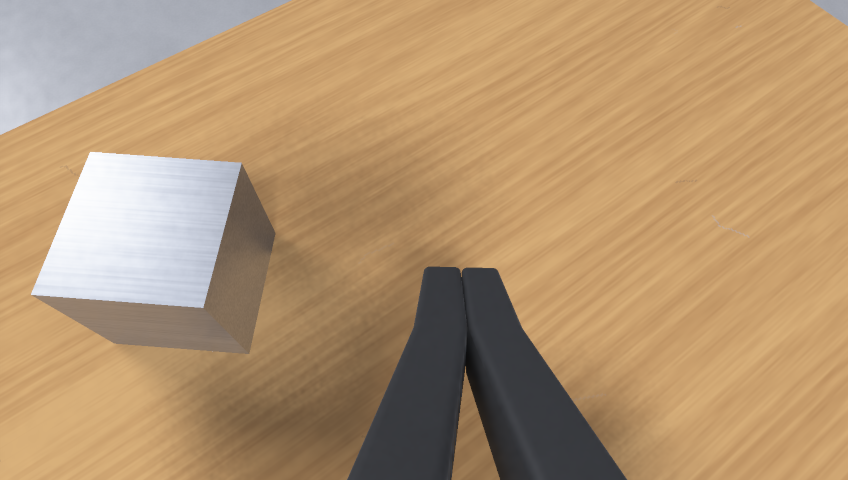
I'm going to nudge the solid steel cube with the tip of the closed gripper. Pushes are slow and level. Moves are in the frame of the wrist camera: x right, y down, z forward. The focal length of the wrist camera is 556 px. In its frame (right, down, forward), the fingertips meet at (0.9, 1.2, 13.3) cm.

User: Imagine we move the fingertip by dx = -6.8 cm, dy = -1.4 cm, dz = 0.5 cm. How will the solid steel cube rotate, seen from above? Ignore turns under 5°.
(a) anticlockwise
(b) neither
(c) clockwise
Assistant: b

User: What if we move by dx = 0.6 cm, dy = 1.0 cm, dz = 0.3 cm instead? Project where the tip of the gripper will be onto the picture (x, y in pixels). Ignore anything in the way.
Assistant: (484, 332)

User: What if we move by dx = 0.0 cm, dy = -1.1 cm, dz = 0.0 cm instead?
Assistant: (460, 245)
